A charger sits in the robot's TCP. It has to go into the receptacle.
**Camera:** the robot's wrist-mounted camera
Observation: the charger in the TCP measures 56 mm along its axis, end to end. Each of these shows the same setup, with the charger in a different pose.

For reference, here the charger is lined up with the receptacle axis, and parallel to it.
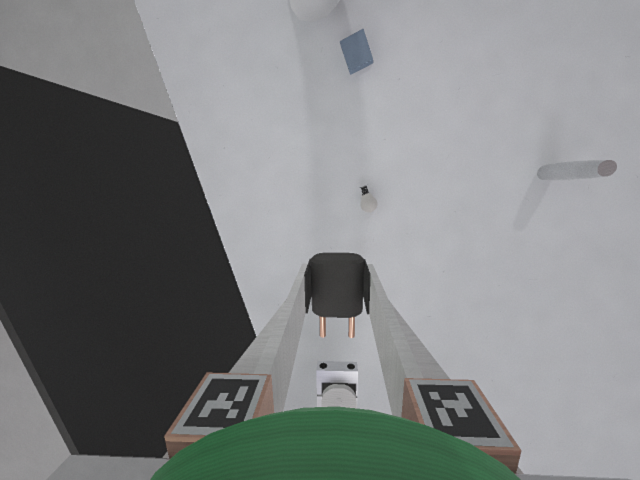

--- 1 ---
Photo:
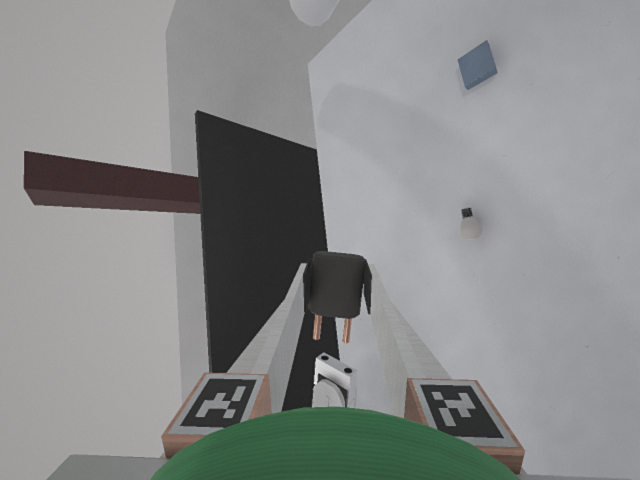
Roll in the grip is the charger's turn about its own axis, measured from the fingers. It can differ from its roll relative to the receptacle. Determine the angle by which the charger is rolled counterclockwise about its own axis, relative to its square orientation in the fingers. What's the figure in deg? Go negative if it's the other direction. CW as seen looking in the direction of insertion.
-0.3

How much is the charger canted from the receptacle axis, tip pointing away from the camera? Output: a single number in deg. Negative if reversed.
-2.3

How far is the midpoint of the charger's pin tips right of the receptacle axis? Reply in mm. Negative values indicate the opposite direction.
-4.5

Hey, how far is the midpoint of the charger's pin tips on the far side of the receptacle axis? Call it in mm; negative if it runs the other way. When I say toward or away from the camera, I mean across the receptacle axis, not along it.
-6.3

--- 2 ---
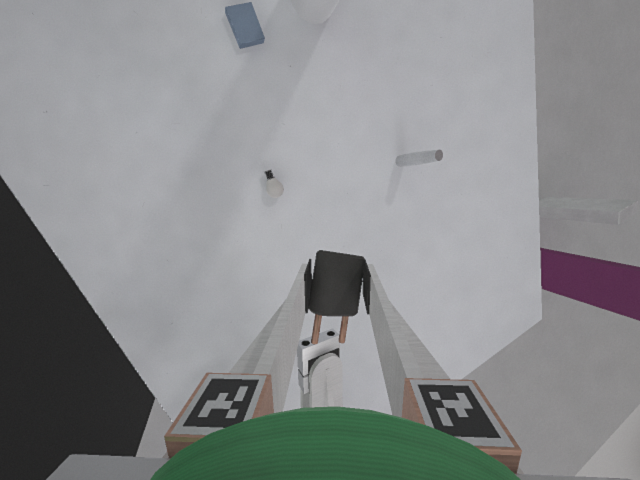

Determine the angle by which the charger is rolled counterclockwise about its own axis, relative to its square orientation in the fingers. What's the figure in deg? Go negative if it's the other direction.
28.8

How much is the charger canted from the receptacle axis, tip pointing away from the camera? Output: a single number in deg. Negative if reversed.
-16.3

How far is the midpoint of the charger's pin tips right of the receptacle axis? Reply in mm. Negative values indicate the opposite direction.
6.1

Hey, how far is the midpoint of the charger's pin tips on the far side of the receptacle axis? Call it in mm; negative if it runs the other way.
-11.0

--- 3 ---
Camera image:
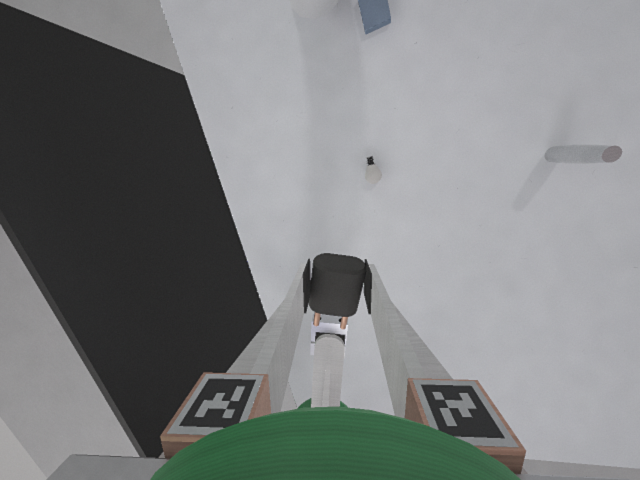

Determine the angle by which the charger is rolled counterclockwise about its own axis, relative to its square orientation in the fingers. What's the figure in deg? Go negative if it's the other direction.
-1.0

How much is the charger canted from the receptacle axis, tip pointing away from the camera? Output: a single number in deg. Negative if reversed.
7.7

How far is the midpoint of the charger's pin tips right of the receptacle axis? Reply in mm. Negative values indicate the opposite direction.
0.0

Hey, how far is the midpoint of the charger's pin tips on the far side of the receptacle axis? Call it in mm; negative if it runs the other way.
-16.2

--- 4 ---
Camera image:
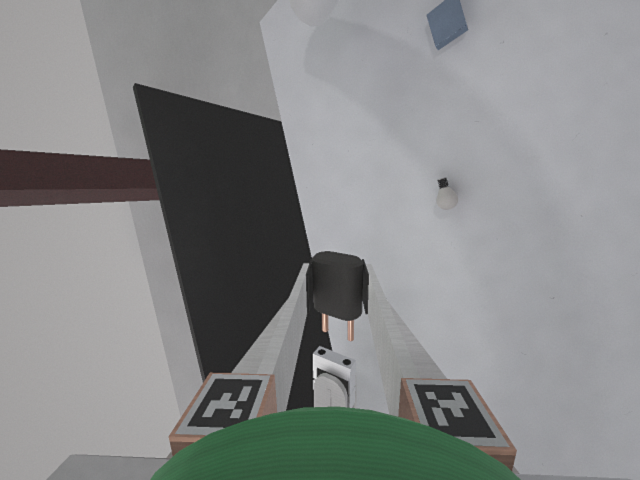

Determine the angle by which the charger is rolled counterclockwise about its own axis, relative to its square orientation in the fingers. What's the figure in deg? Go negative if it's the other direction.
-28.2

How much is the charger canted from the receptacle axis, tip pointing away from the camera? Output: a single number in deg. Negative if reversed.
2.5

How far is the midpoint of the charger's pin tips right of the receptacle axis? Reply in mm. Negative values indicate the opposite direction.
2.6

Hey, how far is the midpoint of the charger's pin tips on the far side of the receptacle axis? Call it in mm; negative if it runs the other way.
4.5
